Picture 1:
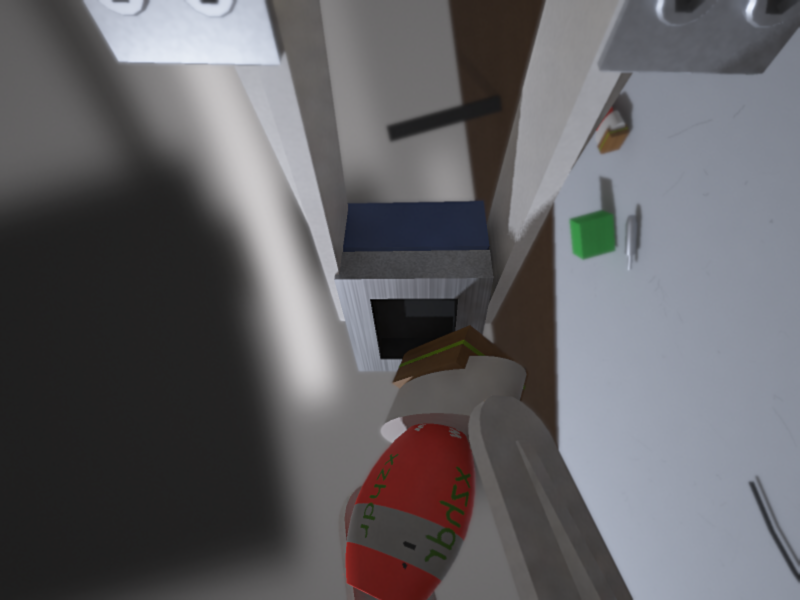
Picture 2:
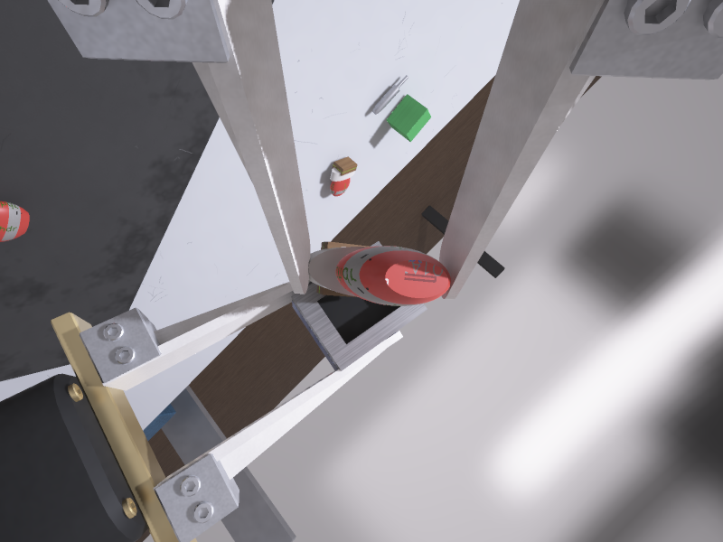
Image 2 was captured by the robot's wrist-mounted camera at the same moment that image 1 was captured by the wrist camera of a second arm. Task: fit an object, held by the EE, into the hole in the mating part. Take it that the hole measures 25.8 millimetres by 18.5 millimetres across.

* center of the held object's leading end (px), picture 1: (463, 358)
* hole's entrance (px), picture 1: (415, 332)
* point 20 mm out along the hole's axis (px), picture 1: (414, 414)
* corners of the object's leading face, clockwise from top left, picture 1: (409, 350), (470, 325), (526, 368), (458, 385)
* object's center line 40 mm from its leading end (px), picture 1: (396, 542)
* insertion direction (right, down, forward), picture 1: [0.03, -0.80, 0.60]
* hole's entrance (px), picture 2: (361, 302)
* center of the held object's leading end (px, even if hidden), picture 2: (351, 270)
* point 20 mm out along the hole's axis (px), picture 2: (370, 291)
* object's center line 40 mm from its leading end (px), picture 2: (401, 277)
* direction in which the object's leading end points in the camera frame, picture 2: [-0.35, -0.05, 0.94]
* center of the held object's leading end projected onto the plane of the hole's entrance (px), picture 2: (349, 274)
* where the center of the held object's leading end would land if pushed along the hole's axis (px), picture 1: (462, 338)
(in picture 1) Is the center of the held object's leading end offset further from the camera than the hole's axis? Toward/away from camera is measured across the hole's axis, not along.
yes
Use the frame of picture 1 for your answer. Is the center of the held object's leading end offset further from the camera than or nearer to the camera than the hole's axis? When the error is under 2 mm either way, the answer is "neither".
further
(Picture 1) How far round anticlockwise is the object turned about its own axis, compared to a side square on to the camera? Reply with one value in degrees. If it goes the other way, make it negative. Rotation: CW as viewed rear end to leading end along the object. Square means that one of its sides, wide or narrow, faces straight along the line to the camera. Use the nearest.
-30.7
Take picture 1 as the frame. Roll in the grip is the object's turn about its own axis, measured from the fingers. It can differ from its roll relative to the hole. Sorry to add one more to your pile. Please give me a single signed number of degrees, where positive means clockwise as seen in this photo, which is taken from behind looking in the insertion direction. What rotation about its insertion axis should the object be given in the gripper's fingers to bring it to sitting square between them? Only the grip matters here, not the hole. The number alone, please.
-3.9
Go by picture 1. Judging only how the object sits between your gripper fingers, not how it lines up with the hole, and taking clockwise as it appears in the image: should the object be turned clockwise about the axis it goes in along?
No
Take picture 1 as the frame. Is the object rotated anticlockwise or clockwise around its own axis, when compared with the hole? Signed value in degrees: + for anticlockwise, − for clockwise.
-36.8
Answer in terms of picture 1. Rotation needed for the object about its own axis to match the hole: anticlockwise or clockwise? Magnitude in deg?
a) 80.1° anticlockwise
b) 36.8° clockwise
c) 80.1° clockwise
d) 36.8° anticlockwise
d
